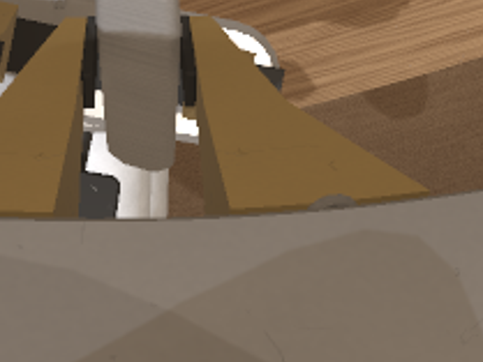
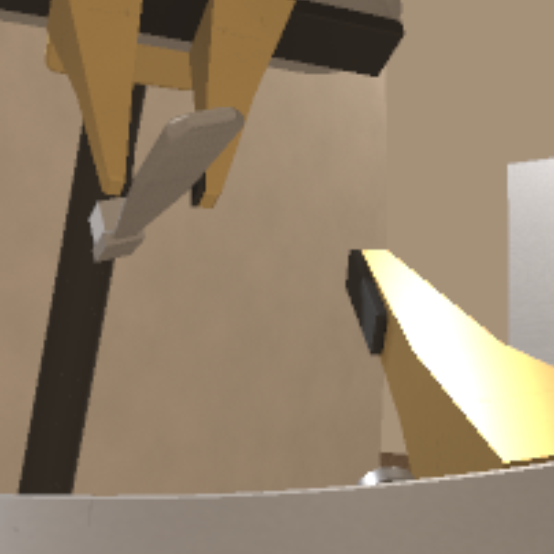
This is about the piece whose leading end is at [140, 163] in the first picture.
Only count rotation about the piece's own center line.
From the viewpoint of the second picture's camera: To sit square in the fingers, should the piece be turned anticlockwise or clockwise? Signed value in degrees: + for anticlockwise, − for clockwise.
-20
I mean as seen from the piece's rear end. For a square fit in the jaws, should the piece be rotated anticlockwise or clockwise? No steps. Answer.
Anticlockwise
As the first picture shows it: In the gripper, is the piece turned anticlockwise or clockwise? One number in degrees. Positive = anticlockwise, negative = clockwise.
-20
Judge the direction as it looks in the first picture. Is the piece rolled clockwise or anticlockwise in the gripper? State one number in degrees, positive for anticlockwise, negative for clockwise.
-20
